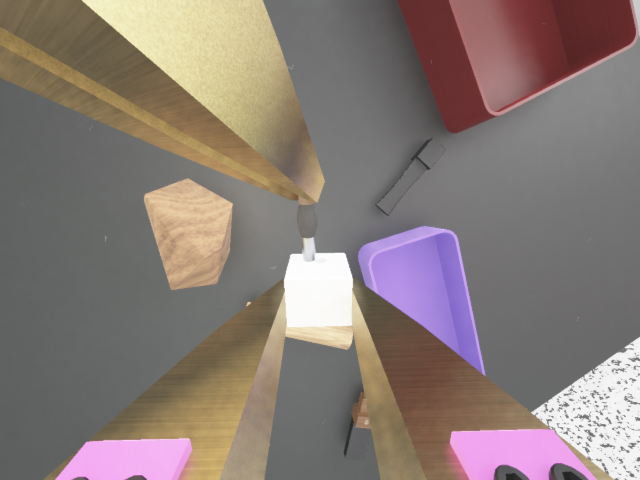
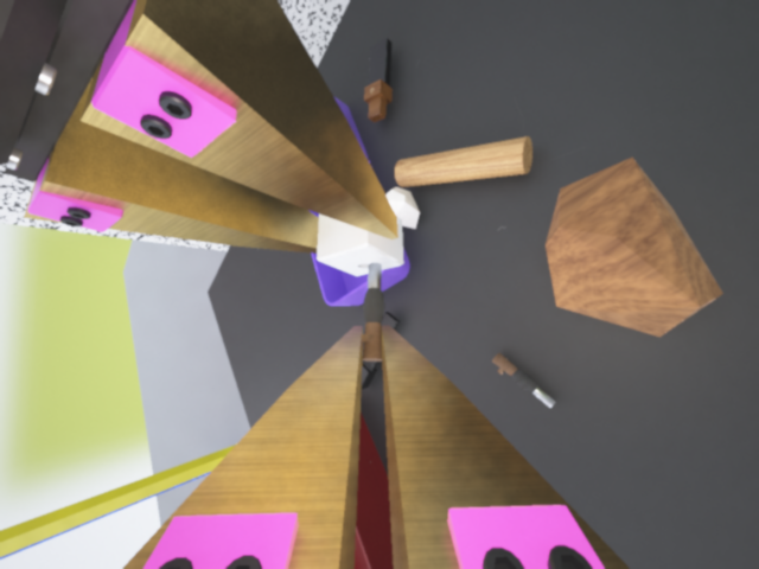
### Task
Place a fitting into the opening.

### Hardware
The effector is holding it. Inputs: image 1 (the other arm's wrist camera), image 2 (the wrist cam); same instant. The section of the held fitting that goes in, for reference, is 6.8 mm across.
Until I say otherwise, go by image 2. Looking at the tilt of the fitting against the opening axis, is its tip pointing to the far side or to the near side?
far side
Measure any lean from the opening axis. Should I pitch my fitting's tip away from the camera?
No.
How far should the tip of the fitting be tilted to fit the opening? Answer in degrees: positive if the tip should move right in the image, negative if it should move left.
-2°
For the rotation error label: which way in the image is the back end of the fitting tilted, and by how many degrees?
Left, 2°
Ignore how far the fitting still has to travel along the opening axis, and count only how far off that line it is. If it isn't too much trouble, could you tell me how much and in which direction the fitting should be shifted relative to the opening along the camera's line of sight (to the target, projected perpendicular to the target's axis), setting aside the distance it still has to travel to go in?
2.5 mm away from the camera
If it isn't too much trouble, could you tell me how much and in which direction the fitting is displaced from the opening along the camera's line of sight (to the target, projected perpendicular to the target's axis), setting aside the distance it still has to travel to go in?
2.5 mm toward the camera
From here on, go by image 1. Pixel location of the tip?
(309, 259)
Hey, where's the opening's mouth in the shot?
(320, 260)
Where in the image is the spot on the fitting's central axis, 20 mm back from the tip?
(307, 223)
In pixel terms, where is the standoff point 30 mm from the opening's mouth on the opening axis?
(319, 203)
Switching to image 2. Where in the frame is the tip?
(375, 265)
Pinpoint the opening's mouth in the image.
(364, 266)
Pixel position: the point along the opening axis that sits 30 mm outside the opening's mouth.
(364, 324)
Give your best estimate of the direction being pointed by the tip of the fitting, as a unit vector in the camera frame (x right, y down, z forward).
[0.02, -0.93, 0.36]
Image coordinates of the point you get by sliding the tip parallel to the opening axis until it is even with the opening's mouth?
(375, 264)
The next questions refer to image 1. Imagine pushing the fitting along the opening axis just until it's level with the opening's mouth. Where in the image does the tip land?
(309, 259)
